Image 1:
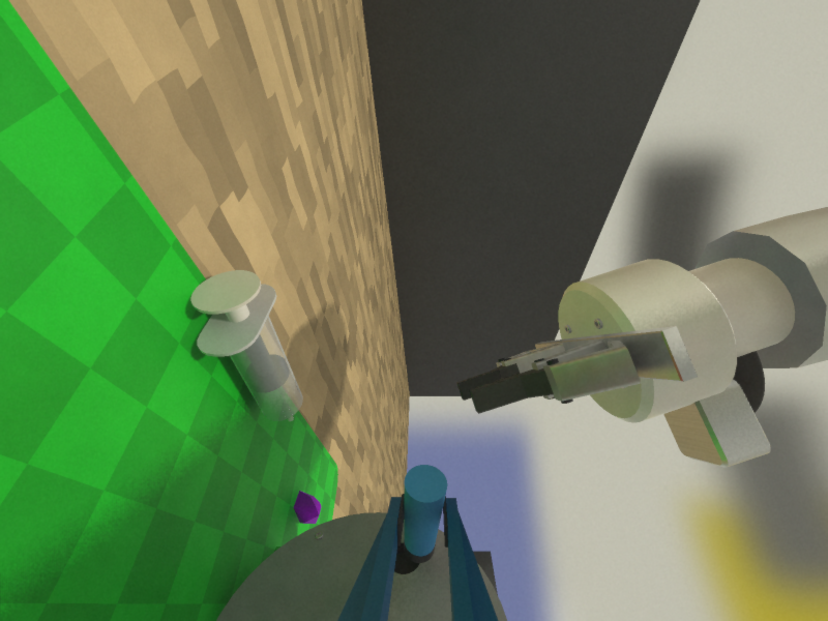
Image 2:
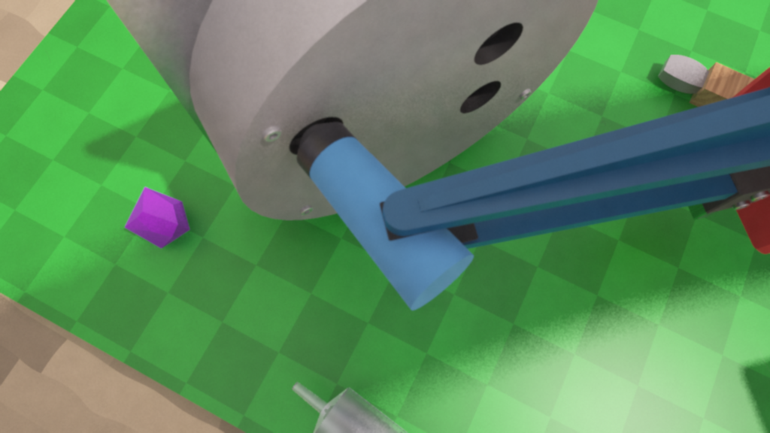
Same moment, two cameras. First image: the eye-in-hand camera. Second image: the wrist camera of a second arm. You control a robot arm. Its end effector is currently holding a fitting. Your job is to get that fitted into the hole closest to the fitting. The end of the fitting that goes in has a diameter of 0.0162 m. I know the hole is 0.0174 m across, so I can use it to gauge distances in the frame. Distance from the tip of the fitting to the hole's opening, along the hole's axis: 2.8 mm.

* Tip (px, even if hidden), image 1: (418, 551)
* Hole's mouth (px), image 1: (404, 557)
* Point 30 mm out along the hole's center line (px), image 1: (402, 513)
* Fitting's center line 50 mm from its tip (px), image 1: (425, 487)
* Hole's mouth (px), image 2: (316, 136)
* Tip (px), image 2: (312, 135)
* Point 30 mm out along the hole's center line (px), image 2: (367, 223)
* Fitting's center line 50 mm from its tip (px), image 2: (433, 272)
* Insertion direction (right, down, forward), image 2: [-0.50, -0.83, 0.26]
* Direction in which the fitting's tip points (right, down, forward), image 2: [-0.63, -0.71, 0.32]
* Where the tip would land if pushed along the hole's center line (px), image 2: (308, 126)
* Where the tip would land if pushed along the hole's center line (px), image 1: (418, 555)
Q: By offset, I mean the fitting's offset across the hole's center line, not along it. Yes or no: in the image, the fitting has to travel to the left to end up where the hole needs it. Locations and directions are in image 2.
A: No
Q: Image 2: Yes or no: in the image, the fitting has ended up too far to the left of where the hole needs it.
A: Yes
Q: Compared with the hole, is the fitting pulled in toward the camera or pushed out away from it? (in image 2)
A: Pulled in
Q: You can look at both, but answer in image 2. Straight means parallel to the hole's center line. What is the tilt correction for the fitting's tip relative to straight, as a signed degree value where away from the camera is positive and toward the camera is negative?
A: -4°
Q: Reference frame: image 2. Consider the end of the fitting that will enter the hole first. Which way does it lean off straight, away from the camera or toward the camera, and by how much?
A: Away from the camera, 4°
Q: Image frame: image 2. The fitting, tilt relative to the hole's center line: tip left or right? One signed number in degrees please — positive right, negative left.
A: -10
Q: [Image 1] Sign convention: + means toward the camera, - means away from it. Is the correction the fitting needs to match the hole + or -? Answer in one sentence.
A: The correction is +.
